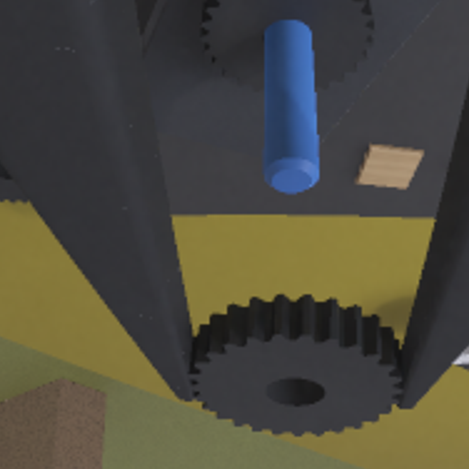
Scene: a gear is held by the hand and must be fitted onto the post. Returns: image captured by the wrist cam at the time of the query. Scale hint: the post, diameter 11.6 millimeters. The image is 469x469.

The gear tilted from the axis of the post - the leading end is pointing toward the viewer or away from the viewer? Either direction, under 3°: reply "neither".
Away
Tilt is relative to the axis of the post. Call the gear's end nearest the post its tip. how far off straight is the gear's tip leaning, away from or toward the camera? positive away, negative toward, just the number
+8°
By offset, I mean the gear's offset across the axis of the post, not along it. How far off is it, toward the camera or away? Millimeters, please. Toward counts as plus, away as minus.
-14.8 mm
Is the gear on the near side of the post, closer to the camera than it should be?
No
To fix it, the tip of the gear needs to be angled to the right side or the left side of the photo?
It needs to be angled to the left side.
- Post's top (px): [291, 181]
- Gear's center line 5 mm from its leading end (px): [295, 376]
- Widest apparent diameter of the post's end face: 40 px
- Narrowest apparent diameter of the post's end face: 24 px
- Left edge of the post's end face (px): [271, 181]
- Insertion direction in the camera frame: [-0.02, -0.93, 0.36]
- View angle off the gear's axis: 59°
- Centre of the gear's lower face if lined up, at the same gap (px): [295, 323]
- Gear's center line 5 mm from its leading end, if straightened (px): [297, 377]
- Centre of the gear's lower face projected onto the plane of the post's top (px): [293, 220]
